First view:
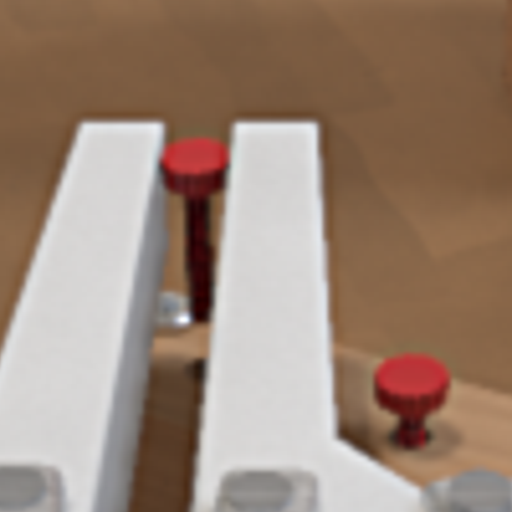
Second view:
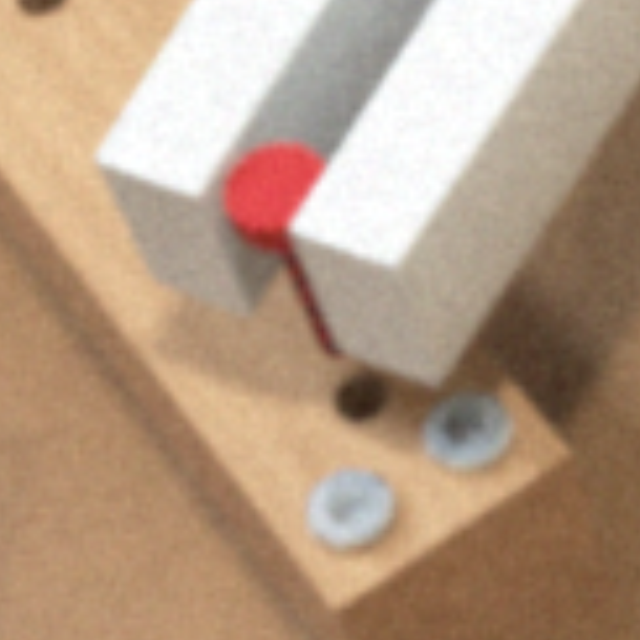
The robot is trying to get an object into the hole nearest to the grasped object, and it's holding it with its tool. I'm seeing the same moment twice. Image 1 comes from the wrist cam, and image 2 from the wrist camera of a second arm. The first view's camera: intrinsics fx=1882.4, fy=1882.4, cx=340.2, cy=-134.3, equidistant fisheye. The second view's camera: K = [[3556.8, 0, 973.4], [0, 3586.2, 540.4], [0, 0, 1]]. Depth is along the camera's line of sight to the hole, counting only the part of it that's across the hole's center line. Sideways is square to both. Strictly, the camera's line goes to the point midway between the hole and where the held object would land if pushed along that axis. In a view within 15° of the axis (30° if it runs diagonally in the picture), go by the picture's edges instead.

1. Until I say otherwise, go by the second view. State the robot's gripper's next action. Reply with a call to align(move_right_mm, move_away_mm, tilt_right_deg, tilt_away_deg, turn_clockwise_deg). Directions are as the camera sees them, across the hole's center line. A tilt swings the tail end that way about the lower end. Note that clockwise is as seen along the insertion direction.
align(-0.1, -0.4, 0, 0, 0)

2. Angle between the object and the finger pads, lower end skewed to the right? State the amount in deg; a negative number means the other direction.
0

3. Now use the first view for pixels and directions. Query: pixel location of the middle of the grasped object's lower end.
(202, 318)

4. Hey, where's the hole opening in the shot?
(202, 370)

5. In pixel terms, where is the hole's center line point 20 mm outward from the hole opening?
(195, 203)

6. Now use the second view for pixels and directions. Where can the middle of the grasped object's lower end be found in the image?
(340, 342)

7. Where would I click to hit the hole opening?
(362, 397)

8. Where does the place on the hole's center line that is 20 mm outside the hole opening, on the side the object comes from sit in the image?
(295, 238)

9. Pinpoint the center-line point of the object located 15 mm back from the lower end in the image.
(289, 219)

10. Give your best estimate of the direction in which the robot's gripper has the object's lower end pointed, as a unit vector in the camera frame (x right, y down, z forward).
[0.08, 0.50, 0.86]

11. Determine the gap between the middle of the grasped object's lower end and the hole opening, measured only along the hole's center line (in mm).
7 mm

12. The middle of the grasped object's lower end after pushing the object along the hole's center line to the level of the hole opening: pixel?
(361, 393)

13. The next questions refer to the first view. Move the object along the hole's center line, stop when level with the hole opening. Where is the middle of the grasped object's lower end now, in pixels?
(204, 372)
